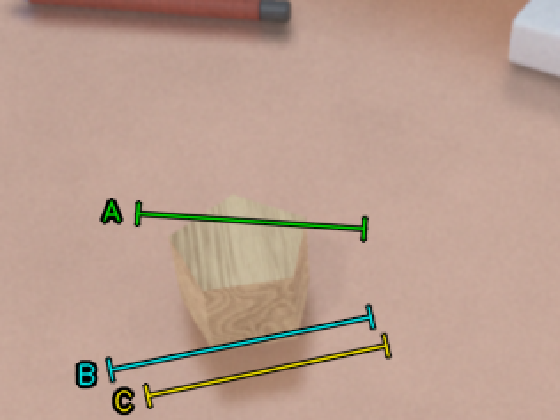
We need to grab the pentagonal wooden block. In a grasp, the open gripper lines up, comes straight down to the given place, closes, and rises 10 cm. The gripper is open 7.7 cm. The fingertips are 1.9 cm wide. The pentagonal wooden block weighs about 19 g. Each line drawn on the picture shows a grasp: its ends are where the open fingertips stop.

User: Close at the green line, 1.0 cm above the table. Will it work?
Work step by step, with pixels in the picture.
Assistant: Open fingertips: (138, 213) and (364, 228)
Way in: clear.
The fingers overlap it by 1.7 cm from their tips.
They meet a corner or a slope.
That's too steep for friction to hold.
Answer: No
